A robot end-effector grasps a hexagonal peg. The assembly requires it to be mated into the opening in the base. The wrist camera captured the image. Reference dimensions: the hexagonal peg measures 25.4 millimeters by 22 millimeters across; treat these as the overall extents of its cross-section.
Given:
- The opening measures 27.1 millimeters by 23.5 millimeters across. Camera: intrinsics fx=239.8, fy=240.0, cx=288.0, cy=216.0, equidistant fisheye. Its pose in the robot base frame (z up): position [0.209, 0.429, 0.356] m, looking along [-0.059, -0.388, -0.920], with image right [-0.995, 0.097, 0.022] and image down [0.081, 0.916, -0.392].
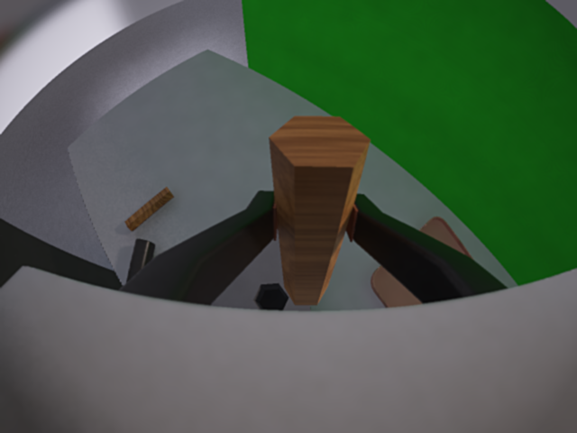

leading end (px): (305, 287)
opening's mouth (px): (270, 299)
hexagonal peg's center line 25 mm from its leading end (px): (307, 269)
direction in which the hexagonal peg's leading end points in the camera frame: [0.02, 0.61, 0.80]
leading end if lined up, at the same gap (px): (267, 294)
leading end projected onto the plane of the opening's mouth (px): (300, 293)
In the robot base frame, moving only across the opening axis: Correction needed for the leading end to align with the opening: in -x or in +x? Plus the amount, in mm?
+x, 23 mm
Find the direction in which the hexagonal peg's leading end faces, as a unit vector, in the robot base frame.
[-0.02, 0.25, -0.97]
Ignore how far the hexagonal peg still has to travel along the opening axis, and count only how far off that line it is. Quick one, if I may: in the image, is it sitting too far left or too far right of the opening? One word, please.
right
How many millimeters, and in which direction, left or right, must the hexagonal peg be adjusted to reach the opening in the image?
22 mm, left
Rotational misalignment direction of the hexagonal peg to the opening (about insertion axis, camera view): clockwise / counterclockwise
clockwise
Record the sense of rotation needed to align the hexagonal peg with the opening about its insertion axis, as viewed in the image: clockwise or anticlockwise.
anticlockwise
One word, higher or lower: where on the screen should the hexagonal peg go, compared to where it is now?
lower
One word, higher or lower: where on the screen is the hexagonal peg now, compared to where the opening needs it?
higher
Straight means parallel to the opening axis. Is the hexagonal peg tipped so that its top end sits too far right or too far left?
left
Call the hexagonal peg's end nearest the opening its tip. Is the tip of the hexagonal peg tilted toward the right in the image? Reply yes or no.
yes
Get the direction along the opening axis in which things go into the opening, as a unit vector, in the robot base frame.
[0.00, 0.00, -1.00]
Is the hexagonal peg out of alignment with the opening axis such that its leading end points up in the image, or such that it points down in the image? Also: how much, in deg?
down, 14 degrees
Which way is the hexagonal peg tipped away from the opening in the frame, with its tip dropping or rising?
dropping
